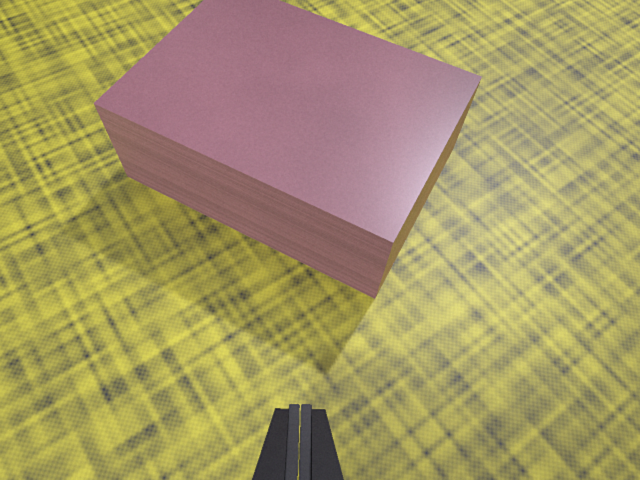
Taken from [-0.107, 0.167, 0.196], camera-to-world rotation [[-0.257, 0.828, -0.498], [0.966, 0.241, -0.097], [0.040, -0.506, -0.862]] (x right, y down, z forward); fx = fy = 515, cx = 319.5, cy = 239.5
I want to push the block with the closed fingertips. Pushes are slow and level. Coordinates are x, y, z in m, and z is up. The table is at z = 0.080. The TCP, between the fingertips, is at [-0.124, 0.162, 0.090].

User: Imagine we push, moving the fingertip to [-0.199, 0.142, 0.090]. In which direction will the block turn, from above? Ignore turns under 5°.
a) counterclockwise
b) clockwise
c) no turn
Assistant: a

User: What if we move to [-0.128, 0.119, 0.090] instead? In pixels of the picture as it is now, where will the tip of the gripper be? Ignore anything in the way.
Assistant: [101, 357]

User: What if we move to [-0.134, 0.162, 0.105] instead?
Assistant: [315, 364]

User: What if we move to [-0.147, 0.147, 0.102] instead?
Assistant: [255, 287]
